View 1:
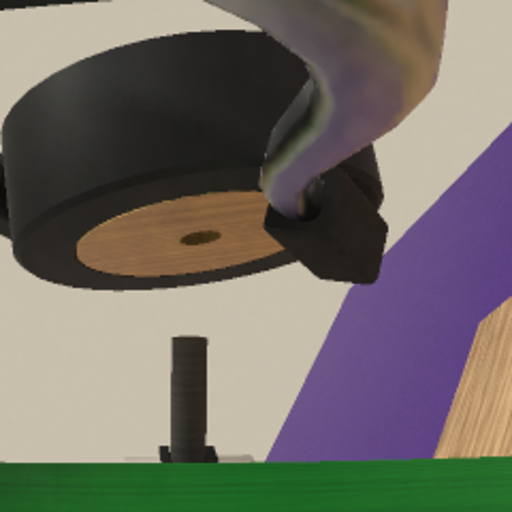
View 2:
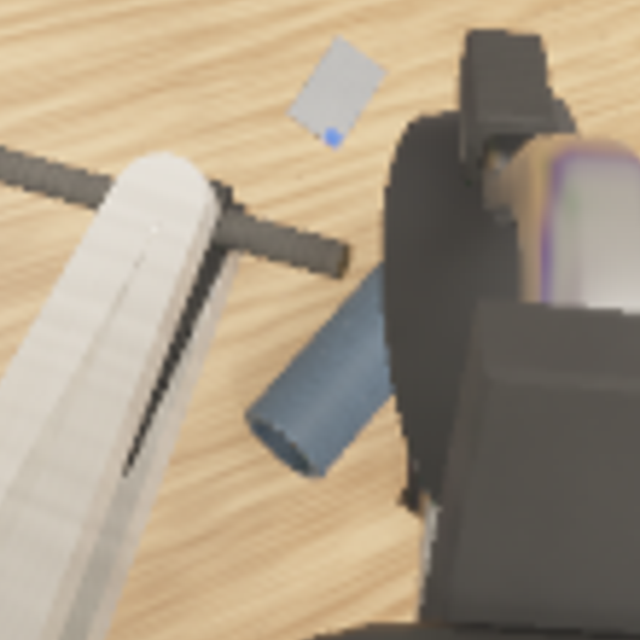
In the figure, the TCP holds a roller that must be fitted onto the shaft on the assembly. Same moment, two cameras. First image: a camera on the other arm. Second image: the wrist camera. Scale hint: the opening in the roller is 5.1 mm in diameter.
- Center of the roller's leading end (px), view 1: (200, 238)
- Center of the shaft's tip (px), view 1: (189, 338)
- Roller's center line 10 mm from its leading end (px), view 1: (187, 161)
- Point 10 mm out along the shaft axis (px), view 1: (189, 256)
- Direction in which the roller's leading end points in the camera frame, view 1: [0.14, 0.96, -0.23]
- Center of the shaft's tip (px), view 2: (344, 262)
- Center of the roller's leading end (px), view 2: (442, 317)
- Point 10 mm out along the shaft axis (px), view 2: (428, 285)
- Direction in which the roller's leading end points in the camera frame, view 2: [-0.95, 0.11, 0.29]
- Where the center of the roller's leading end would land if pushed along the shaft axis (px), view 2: (338, 287)
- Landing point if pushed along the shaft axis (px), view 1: (200, 341)

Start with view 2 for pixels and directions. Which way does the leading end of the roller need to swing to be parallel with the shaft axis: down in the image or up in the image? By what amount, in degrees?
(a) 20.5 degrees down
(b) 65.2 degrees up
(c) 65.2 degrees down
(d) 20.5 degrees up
d

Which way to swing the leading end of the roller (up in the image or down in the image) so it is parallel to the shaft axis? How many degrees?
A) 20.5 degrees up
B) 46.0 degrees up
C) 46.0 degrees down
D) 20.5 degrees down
A

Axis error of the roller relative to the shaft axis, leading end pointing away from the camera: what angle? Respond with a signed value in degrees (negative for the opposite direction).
3.5

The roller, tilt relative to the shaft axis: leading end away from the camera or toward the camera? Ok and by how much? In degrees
3.5 degrees away

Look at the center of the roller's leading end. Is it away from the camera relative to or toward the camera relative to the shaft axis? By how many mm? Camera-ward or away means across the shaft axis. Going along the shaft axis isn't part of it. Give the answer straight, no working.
0.5 mm away

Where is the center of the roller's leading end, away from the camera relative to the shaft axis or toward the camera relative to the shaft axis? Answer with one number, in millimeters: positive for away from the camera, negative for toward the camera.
0.5

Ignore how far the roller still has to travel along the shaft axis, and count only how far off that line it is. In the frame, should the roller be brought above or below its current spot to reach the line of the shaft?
Above

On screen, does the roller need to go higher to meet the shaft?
Yes
